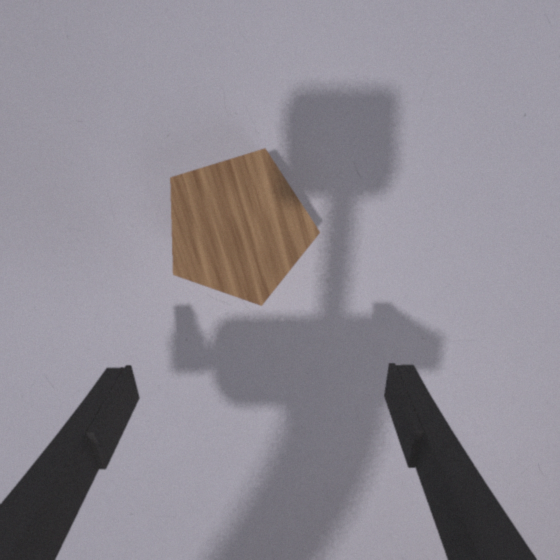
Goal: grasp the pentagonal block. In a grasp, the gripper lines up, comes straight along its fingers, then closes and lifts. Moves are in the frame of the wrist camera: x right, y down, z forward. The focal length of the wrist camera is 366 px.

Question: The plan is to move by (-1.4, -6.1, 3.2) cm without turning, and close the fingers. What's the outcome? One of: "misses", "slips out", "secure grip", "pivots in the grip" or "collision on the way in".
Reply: secure grip

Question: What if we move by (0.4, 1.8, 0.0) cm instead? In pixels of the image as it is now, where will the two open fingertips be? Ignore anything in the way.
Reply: (145, 426) and (395, 425)

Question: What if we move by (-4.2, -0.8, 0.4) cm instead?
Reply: (37, 358) and (278, 356)

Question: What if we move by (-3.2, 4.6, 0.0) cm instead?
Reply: (53, 498) and (302, 498)

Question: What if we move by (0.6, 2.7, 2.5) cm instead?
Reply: (170, 424) and (383, 423)
